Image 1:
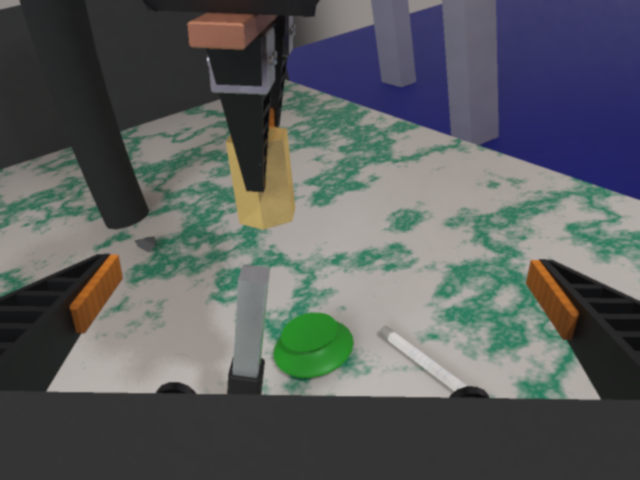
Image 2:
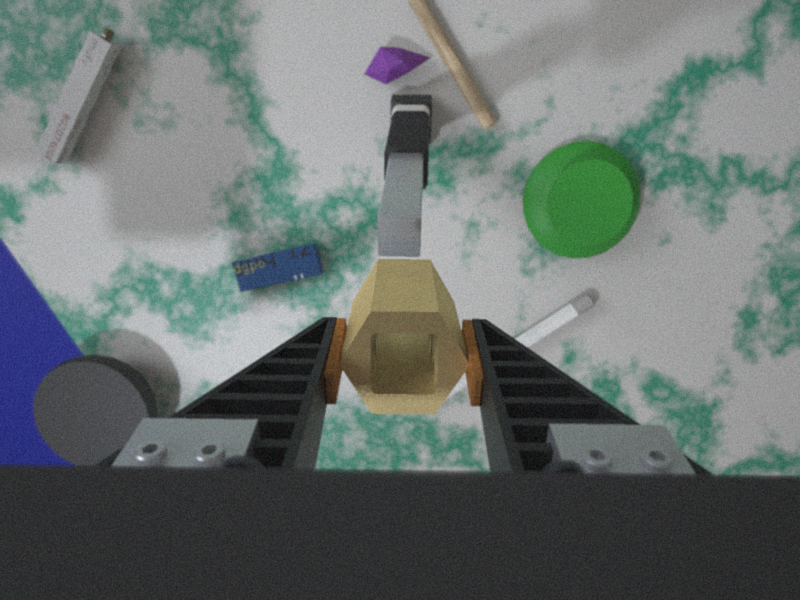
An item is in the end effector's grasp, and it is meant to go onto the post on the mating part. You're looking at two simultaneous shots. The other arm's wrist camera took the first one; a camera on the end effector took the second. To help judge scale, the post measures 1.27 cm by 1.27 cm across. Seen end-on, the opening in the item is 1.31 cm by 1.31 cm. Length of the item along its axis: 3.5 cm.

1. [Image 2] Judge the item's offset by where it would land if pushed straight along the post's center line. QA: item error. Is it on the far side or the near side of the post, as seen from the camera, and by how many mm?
Far side, 3.3 mm
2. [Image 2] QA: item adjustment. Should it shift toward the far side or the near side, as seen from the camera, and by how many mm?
Near side, 3.3 mm
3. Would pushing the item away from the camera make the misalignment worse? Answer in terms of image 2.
Yes
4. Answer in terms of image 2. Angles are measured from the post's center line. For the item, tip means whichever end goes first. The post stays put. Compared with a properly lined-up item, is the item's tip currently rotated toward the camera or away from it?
The tip is rotated 12° away from the camera.
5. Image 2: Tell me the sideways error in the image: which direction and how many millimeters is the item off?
Right, 2.7 mm
